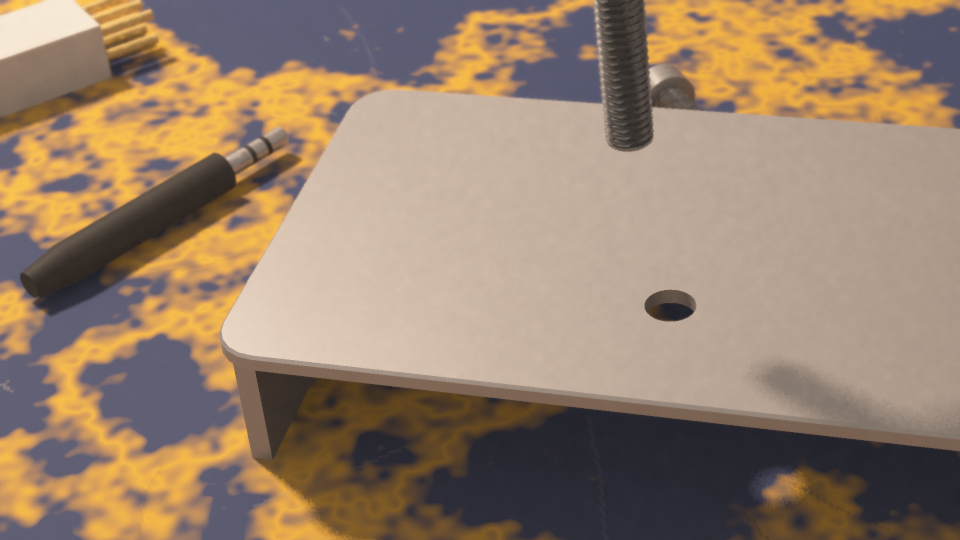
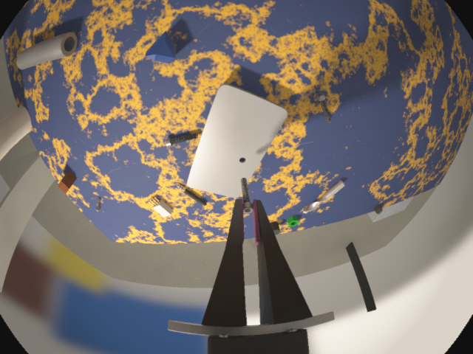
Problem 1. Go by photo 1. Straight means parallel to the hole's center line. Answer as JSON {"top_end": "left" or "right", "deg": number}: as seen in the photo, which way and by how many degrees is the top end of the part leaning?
{"top_end": "left", "deg": 2}
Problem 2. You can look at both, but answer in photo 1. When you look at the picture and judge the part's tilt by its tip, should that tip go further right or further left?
The tip should go further left.
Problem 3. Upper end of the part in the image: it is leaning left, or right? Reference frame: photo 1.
left
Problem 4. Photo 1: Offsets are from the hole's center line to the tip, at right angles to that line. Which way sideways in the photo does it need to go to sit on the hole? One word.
right
